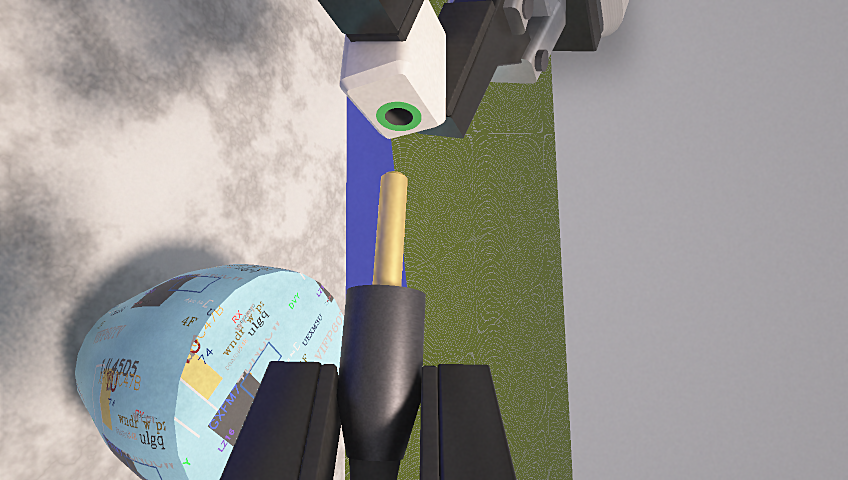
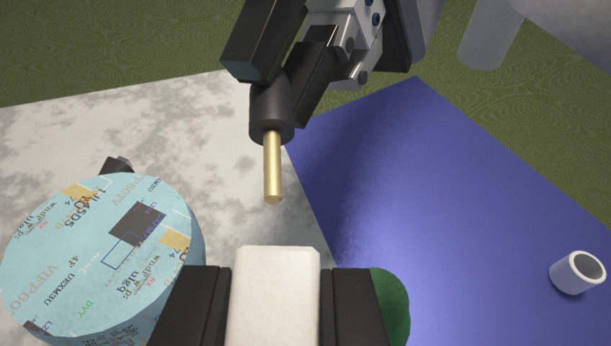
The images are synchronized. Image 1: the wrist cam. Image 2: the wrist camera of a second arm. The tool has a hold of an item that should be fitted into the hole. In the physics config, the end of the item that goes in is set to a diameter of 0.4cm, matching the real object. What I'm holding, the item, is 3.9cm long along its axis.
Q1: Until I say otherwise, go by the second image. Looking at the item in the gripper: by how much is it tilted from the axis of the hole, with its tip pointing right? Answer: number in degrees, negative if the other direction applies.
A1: 4
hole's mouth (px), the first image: (398, 116)
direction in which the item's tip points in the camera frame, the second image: [0.07, 0.85, -0.51]
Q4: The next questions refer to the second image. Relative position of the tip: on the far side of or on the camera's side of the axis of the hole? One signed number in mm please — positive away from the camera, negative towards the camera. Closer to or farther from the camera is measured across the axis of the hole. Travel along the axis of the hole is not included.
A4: 0.2
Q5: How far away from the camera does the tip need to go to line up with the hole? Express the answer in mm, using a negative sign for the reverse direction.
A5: -0.2
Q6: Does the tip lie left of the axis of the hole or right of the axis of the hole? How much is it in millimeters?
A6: right, 0.1 mm
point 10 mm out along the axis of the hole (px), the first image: (396, 170)
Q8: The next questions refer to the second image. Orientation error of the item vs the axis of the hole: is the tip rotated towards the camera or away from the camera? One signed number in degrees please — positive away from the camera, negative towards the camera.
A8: -4
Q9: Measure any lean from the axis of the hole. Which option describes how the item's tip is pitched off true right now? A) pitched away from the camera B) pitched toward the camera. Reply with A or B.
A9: B
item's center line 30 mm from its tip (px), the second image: (271, 96)
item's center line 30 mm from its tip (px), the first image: (380, 384)
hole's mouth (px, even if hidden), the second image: (269, 252)
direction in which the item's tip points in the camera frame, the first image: [0.04, -0.95, 0.31]
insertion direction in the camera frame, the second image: [-0.02, 0.89, -0.46]
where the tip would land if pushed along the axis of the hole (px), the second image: (269, 253)
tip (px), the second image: (273, 201)
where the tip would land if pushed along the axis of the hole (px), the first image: (397, 116)
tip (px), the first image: (394, 175)
